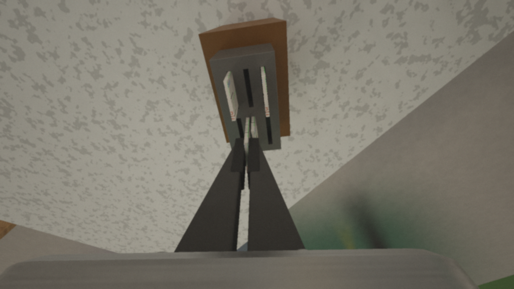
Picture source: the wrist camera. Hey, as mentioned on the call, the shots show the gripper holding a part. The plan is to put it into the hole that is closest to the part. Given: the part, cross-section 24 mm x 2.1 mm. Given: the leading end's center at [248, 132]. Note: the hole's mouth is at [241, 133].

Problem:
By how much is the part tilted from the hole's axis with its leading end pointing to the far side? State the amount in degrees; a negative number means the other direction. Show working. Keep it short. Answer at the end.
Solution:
Leading end at [248, 132]
30 mm back along its center line: [247, 157]
If it were straight, that would be at [247, 157]
The difference has a component of 0.0 px to the far side
At about 1.3 px/mm, that's 0.0 / 1.3 = 0.0 mm
Its rear end leans asin(0.0 / 30) = 0° that way
Answer: 0
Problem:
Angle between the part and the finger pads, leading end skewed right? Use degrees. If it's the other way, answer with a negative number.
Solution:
0
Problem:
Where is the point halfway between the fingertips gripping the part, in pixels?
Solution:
[247, 146]
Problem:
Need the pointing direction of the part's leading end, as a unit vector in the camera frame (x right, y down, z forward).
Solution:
[0.00, -0.57, 0.82]
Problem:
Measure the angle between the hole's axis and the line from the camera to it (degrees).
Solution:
31
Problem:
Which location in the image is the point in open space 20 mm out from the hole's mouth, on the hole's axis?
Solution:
[239, 148]
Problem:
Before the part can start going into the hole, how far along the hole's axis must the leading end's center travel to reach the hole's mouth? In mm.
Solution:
1.5 mm
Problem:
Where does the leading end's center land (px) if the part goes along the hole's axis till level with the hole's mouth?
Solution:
[248, 131]
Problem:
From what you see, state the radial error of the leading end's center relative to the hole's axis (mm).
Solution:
5.7
